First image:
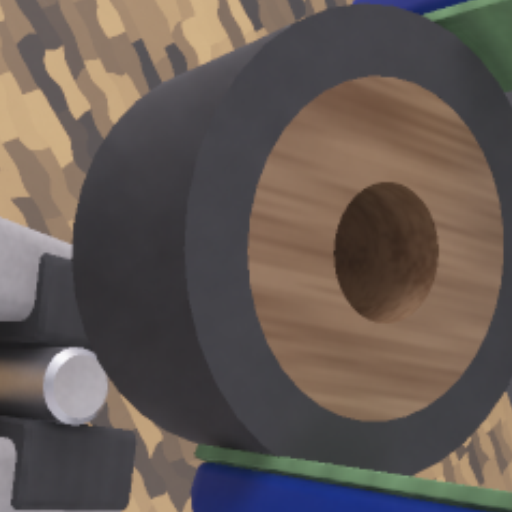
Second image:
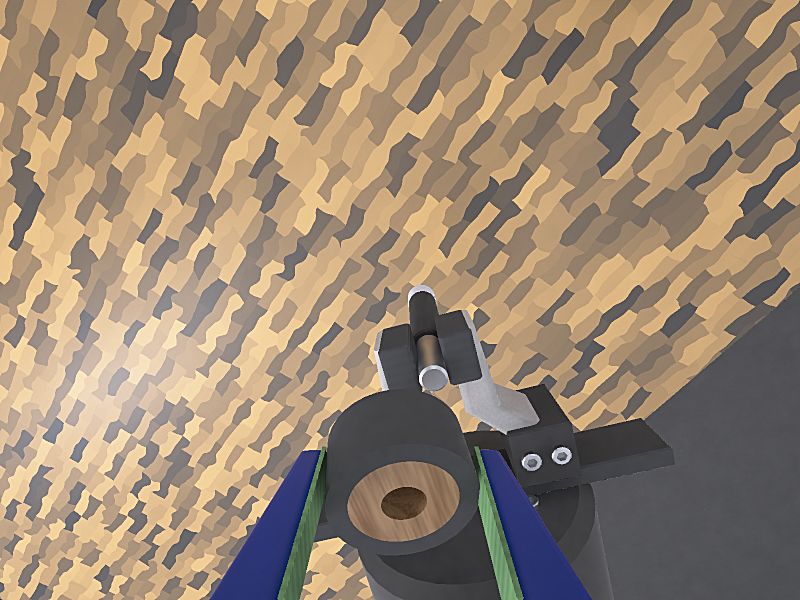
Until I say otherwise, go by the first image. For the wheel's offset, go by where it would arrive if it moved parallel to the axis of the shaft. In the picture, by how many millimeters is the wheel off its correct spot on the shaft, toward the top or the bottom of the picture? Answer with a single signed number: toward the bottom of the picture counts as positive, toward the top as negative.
-10.4 mm
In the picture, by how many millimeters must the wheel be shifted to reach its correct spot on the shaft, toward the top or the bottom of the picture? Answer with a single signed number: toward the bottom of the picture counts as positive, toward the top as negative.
+10.4 mm
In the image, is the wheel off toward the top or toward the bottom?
Top
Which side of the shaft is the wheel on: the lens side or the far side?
the far side
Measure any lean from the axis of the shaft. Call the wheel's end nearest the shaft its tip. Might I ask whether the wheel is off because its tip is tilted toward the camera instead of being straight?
No
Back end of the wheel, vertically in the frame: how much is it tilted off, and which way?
3°, down
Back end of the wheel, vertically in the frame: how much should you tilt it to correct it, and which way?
3°, up
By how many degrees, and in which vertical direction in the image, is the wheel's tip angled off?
3° up
